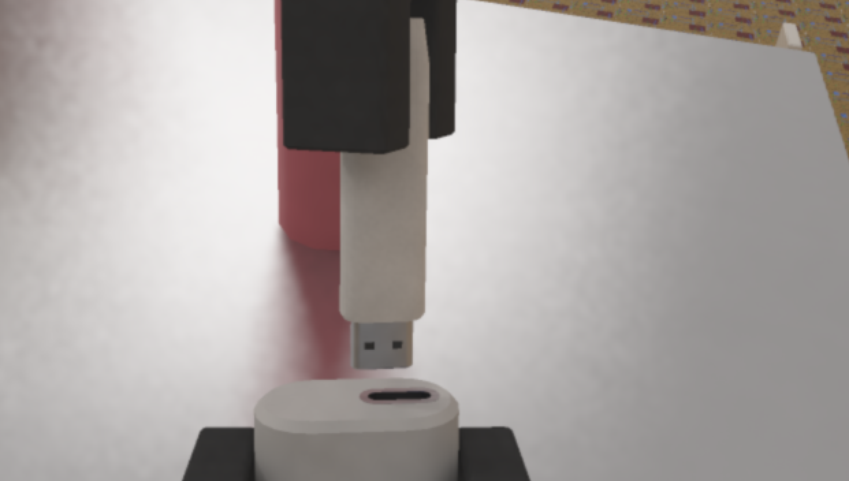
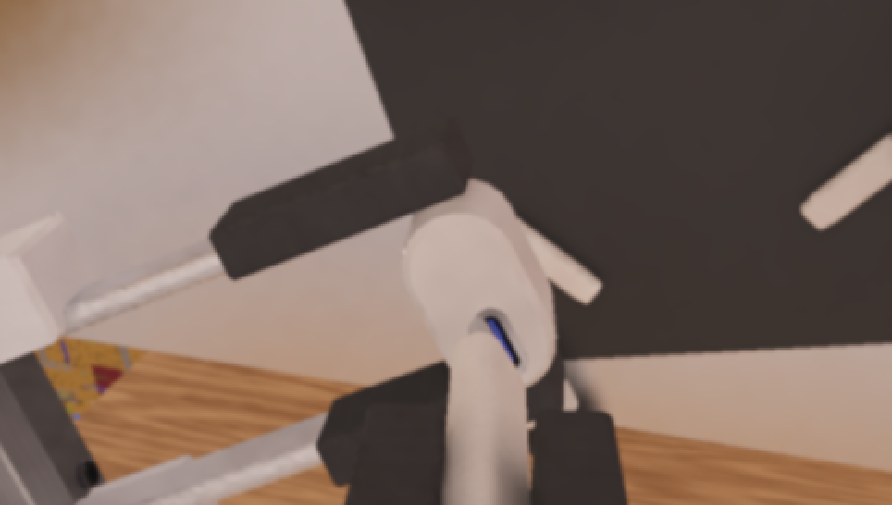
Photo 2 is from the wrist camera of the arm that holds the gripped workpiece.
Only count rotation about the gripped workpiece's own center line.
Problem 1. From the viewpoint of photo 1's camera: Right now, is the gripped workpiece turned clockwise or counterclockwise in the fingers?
Counterclockwise
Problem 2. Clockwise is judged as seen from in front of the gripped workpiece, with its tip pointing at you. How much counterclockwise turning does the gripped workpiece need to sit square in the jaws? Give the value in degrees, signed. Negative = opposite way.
32
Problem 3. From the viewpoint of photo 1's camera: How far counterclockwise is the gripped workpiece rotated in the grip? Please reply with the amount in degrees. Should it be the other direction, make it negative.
32
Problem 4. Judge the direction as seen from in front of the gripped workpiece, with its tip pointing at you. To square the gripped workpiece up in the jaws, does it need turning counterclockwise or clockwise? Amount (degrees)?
Counterclockwise, 32 deg
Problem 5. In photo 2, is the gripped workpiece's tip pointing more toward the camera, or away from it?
Away
